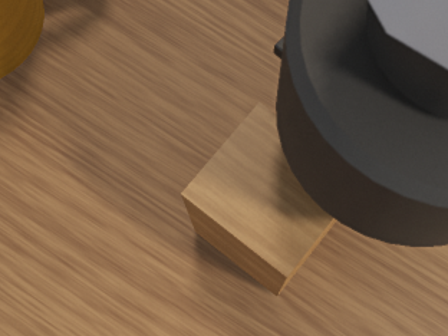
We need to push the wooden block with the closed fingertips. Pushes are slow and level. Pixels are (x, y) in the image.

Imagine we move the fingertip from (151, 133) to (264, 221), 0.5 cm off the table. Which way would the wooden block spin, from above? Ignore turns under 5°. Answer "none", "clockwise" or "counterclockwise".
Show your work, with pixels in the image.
In the image, it goes mostly right.
The center of mass is at (269, 209). Projected to the push's height, it's at (266, 223).
The push's line passes through the center of mass.
Pushing right, through the center of mass, slides it with almost no turn.
Answer: none
